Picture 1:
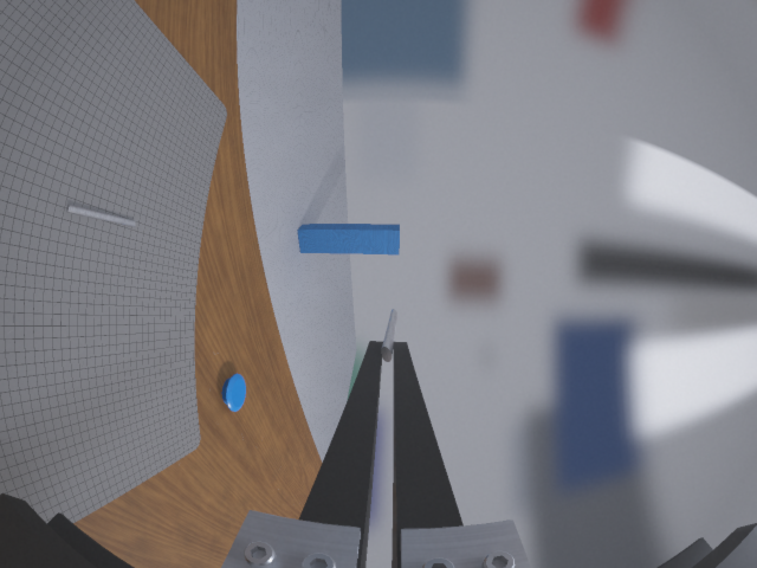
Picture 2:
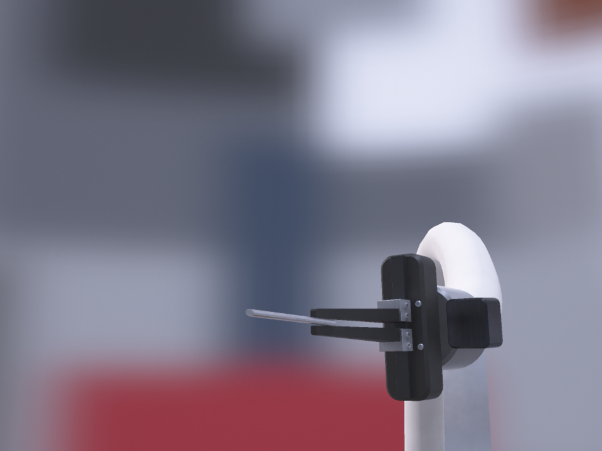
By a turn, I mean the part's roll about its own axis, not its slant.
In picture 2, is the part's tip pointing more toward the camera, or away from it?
Toward
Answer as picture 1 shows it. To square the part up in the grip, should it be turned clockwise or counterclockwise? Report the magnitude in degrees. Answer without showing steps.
Clockwise, 19°
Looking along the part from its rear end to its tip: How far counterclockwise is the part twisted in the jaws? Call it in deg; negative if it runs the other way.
19
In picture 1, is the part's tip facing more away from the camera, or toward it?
Away
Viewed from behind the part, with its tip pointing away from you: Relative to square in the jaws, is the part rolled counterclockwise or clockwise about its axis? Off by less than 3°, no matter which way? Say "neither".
Counterclockwise
